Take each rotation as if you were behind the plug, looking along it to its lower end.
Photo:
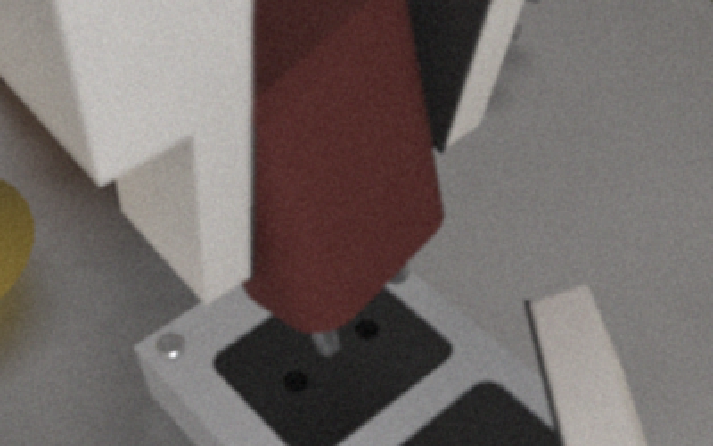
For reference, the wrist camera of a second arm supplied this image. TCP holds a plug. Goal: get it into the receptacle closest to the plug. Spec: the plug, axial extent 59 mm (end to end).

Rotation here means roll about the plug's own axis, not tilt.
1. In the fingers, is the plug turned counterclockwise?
yes
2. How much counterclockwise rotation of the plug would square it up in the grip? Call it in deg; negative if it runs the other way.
-5
